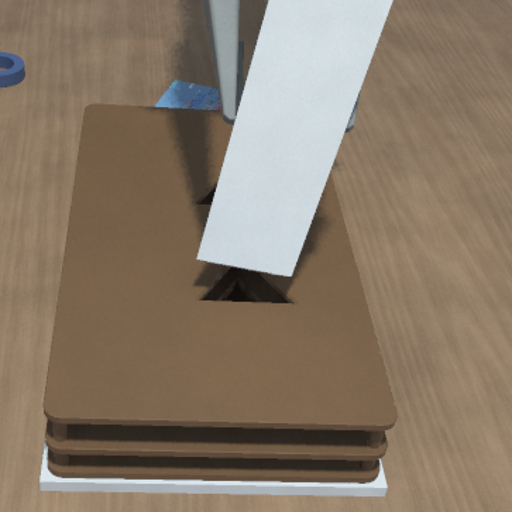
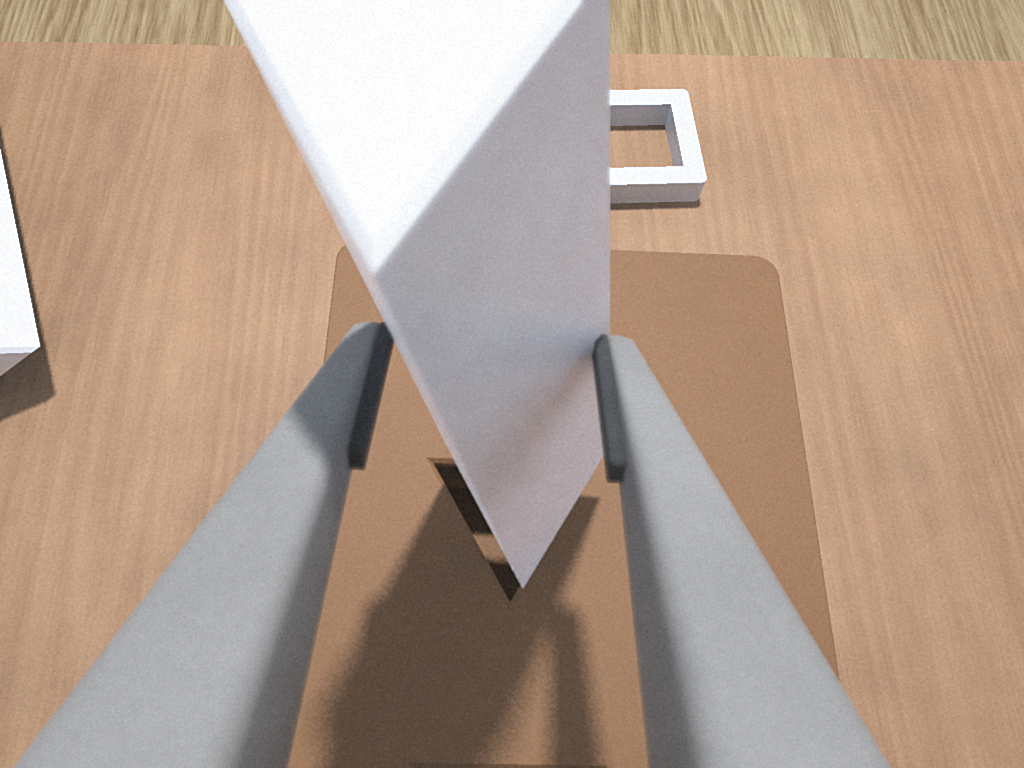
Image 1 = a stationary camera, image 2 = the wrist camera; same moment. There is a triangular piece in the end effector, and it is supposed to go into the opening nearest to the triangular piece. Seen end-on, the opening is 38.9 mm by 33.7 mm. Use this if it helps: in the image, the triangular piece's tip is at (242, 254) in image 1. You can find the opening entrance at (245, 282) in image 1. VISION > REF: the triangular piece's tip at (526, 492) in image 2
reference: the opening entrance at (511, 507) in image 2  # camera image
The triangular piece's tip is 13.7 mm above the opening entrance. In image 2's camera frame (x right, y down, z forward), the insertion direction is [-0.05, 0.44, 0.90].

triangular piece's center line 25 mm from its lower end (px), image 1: (259, 201)
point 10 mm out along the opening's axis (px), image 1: (247, 263)
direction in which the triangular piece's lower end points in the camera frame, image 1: [-0.23, 0.75, 0.61]
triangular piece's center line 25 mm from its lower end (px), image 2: (515, 454)
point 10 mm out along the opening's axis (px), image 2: (513, 494)
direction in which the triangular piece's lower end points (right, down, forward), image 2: [0.10, 0.41, 0.91]
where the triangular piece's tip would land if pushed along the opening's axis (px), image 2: (522, 510)
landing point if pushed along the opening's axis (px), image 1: (238, 281)

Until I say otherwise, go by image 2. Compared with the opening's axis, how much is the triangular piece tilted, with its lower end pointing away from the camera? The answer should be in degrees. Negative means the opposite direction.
3.4

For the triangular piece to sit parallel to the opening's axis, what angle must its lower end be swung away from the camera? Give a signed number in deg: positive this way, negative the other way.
-3.4

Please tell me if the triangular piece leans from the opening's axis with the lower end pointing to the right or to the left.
right

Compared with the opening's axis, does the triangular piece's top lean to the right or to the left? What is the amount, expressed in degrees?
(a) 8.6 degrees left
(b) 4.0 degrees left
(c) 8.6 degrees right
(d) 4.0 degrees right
a

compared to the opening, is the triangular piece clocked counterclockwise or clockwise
clockwise

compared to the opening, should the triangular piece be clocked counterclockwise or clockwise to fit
counterclockwise

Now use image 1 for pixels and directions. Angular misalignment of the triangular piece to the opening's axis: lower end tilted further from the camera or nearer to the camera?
nearer

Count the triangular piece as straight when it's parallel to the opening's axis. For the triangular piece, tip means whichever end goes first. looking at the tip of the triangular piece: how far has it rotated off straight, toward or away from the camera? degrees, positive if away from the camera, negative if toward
-3.2°

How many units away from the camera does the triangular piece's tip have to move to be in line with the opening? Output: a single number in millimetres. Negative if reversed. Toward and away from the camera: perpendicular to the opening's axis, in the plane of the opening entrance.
-0.3
